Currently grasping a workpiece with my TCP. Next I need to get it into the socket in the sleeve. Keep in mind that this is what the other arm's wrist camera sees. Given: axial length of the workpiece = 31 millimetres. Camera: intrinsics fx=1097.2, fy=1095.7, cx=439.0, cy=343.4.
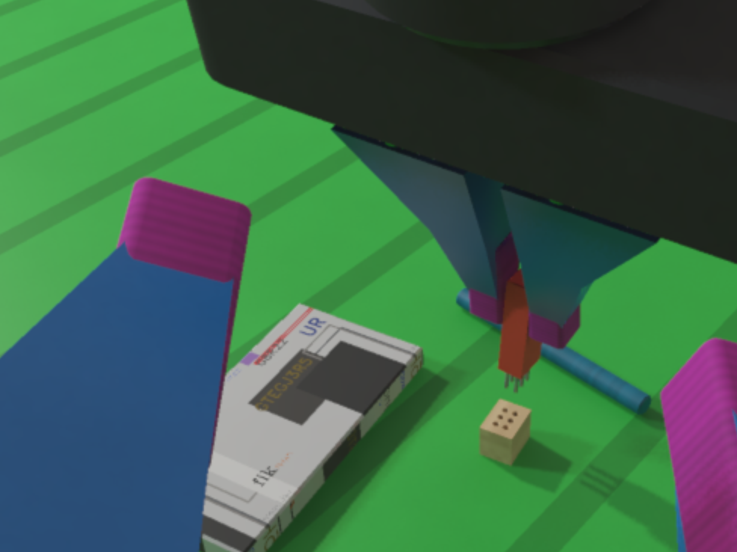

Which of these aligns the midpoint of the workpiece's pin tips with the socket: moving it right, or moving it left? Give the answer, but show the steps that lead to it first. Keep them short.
Tip at [516, 383], socket at [505, 418]
Gap along the axis ≈ 6.6 mm
Pushed straight in, it lands at [515, 403]
Its miss has a component of 9.3 px right
Scale that way ≈ 4.3 px/mm
Offset = 9.3 / 4.3 = 2.2 mm
Answer: Left
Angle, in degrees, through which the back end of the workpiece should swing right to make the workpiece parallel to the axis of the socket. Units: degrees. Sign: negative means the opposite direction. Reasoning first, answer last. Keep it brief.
Tip at [516, 383]
20 mm back along its center line: [524, 316]
If it were straight, that would be at [519, 316]
The difference has a component of 5.2 px right
At about 4.58 px/mm, that's 5.2 / 4.58 = 1.1 mm
Its back end leans asin(1.1 / 20) = 3° that way, so its tip points left
Answer: -3
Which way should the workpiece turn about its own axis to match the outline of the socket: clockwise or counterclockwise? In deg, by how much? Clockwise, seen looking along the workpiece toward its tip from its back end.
Counterclockwise, 5°
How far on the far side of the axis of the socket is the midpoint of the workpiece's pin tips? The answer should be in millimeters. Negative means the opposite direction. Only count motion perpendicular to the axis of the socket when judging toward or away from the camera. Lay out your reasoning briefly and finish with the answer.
Tip at [516, 383], socket at [505, 418]
Gap along the axis ≈ 6.6 mm
Pushed straight in, it lands at [515, 403]
Its miss has a component of 15.3 px to the far side
Scale that way ≈ 3.0 px/mm
Offset = 15.3 / 3.0 = 5.1 mm
Answer: +5.1
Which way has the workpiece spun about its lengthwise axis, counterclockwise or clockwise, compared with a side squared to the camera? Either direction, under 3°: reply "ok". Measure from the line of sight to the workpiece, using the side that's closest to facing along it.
Clockwise
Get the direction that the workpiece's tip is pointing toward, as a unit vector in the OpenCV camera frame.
[-0.04, 0.76, 0.65]
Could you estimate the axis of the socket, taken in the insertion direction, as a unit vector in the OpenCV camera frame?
[0.01, 0.76, 0.66]
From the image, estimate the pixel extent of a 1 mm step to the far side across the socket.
3.0
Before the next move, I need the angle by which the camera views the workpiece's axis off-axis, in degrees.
47°
